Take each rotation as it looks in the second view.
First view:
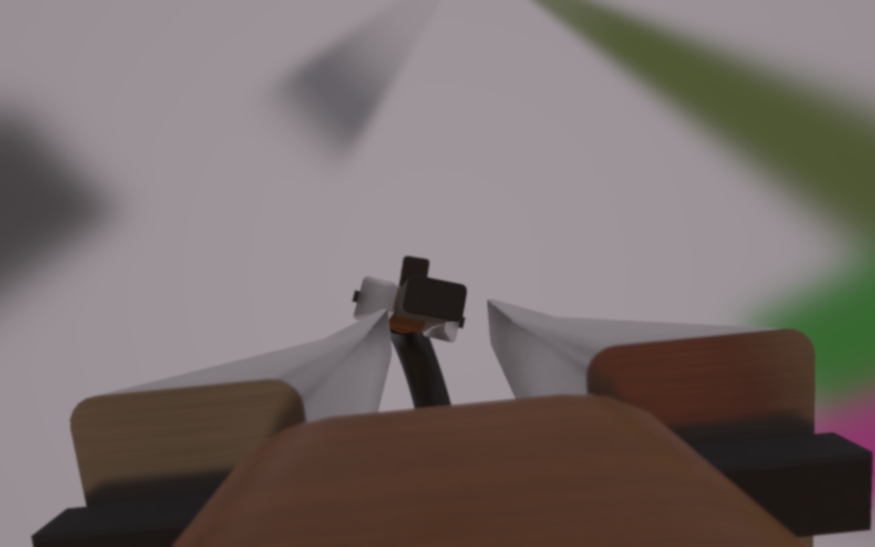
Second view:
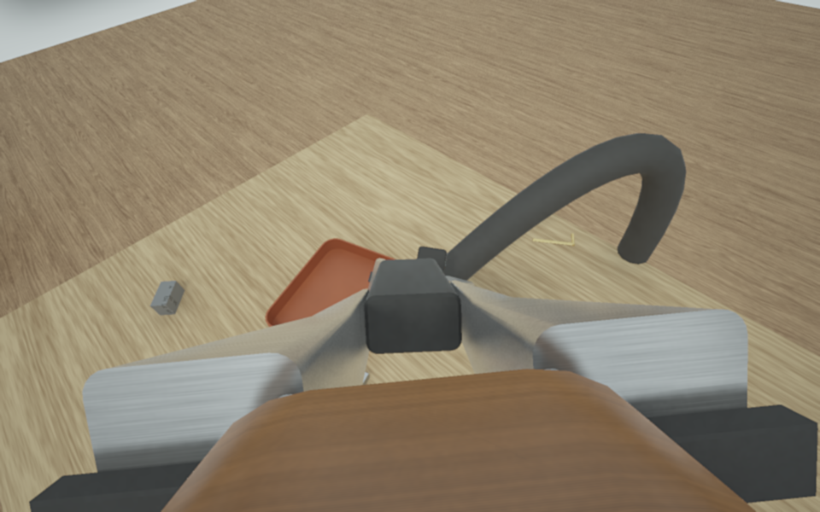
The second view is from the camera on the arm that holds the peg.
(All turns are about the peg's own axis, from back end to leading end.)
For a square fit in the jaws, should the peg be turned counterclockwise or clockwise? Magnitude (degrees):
3 degrees counterclockwise
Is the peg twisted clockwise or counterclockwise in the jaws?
clockwise
